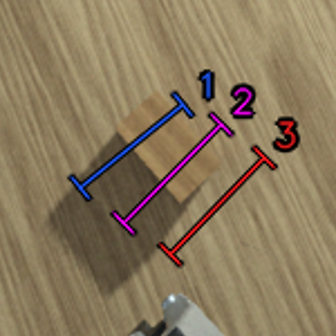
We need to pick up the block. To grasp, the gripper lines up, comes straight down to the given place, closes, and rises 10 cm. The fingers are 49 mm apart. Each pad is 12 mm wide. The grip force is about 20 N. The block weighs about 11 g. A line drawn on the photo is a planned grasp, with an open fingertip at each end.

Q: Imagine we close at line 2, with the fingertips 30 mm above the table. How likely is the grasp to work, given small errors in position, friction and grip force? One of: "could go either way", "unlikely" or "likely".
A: unlikely
